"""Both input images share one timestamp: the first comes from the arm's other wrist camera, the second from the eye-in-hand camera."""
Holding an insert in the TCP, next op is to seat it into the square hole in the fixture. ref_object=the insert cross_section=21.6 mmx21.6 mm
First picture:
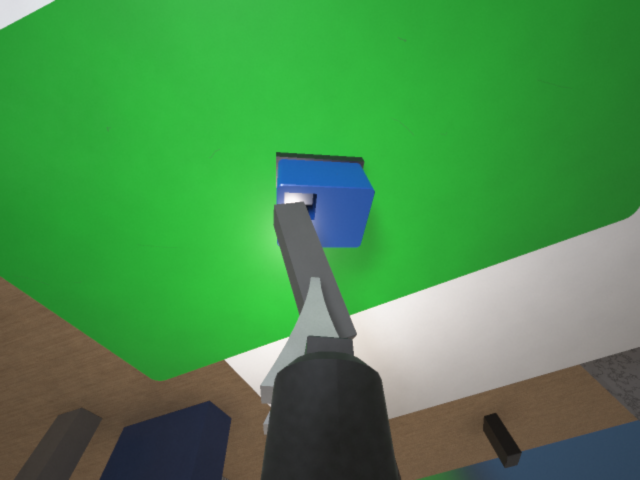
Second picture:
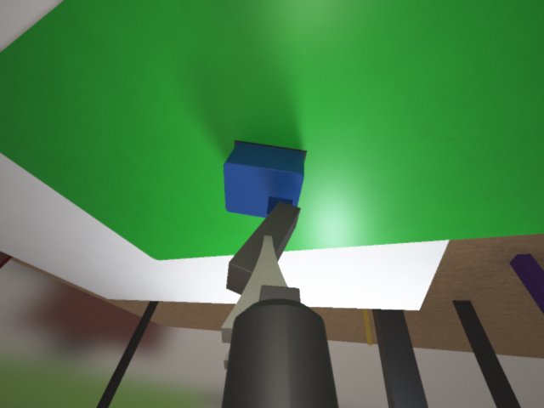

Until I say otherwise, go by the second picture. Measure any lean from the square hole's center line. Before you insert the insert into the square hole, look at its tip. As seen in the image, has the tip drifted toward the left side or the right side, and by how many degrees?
The right side, 14 degrees
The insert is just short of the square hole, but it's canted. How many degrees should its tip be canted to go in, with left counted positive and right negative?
+14°
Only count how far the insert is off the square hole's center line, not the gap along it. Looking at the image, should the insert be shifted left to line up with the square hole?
Yes
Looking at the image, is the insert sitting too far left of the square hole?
No
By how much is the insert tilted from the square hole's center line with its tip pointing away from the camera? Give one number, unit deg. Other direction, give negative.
14
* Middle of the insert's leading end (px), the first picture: (287, 212)
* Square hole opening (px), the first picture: (300, 207)
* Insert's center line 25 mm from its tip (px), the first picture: (296, 239)
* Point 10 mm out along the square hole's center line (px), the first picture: (300, 214)
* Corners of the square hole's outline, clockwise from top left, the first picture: (284, 192), (317, 193), (314, 220), (284, 219)
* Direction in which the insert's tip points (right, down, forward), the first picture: [-0.32, -0.78, 0.53]
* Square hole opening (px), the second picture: (279, 207)
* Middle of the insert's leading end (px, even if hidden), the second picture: (288, 214)
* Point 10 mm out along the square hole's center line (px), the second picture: (278, 213)
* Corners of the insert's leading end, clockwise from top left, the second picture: (280, 201), (300, 208), (295, 226), (276, 219)
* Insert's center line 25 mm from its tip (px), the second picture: (280, 225)
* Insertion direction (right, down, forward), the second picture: [0.12, -0.62, 0.77]
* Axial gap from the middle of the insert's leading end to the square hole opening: 8.3 mm
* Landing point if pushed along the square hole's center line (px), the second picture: (288, 208)
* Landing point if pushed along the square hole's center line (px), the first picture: (287, 206)
